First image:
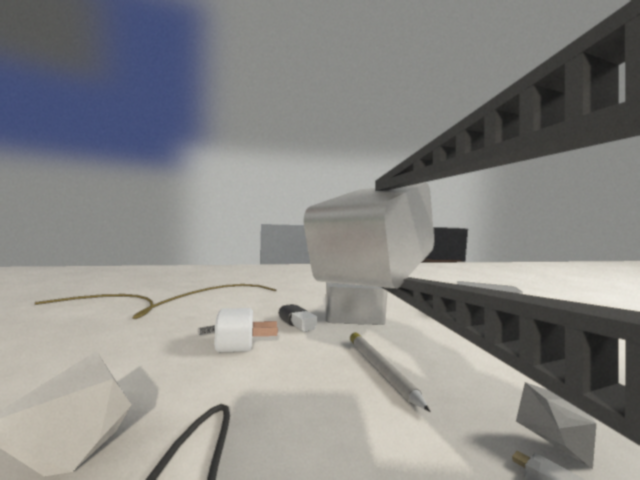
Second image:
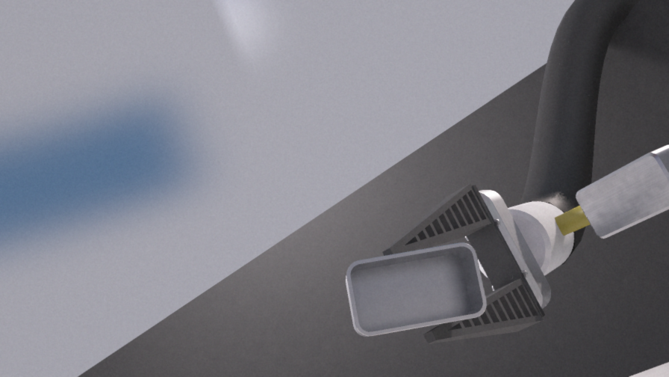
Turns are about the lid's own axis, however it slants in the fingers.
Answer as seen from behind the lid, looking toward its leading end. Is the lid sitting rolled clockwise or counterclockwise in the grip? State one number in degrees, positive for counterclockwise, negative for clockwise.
16
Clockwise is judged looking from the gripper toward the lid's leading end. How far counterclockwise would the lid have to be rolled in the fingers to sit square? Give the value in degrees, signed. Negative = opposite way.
-16
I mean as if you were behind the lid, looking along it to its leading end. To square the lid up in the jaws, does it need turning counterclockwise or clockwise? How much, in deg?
clockwise, 16 deg
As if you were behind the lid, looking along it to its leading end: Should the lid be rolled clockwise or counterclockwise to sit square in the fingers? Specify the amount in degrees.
clockwise, 16 deg
